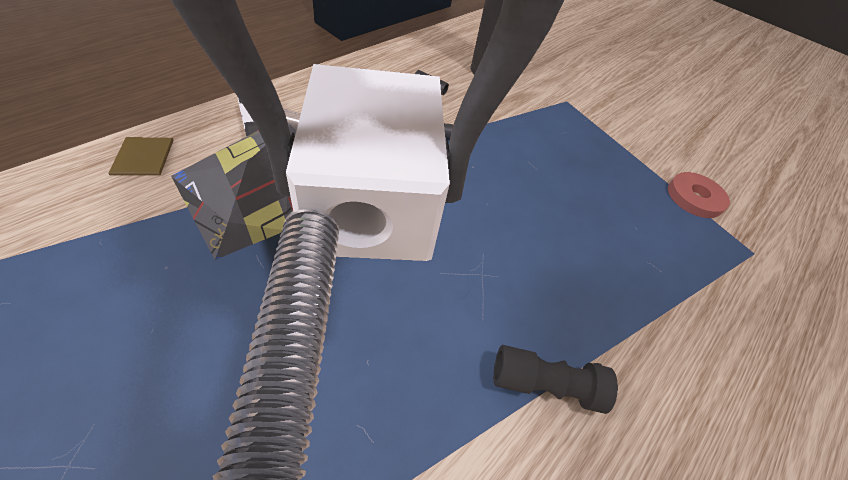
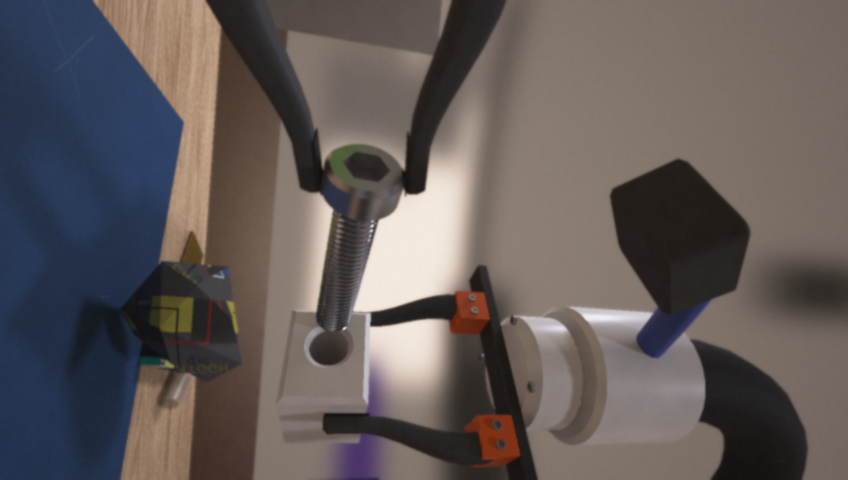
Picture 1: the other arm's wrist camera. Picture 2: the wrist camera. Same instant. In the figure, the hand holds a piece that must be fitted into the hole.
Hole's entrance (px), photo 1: [357, 226]
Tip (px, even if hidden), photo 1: [312, 227]
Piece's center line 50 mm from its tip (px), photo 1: [276, 399]
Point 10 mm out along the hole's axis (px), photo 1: [354, 253]
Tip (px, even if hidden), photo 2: [333, 317]
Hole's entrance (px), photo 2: [329, 345]
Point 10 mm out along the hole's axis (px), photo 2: [329, 333]
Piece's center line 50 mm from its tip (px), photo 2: [349, 247]
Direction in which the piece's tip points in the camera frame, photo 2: [-0.27, 0.64, 0.72]
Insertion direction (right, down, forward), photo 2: [-0.19, 0.65, 0.74]
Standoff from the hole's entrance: 0.18 cm
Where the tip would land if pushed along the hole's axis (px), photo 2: [333, 319]
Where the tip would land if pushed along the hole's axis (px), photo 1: [313, 222]
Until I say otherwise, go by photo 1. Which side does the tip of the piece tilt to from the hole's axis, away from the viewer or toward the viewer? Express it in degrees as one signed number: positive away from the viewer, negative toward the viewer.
+5
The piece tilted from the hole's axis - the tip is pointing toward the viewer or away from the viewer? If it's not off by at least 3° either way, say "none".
Away
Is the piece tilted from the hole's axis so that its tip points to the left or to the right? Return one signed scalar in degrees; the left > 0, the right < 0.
-1
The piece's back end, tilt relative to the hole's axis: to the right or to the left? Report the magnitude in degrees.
Left, 1°
